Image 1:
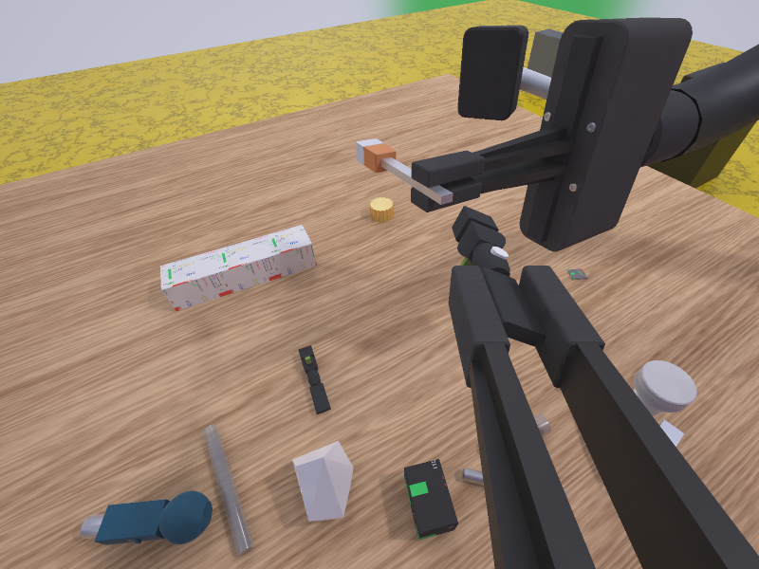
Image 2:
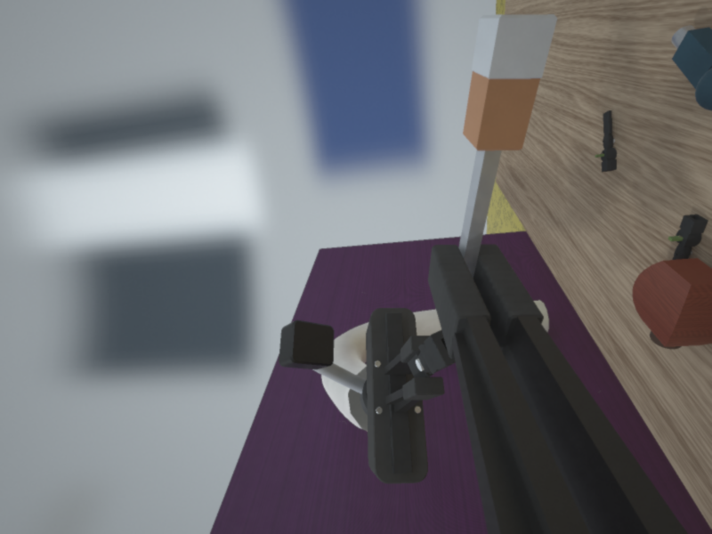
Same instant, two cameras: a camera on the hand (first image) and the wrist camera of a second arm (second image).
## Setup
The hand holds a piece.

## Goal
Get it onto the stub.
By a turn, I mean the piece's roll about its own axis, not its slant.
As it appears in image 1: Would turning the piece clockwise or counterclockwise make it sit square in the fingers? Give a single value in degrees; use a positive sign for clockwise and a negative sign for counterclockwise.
-23
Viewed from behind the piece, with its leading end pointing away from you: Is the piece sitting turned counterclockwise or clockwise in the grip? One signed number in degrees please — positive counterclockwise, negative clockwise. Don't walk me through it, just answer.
-23
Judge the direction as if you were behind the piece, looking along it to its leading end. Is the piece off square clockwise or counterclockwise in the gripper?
Clockwise
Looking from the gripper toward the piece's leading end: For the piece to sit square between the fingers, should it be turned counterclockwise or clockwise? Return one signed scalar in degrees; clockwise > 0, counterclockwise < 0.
-23
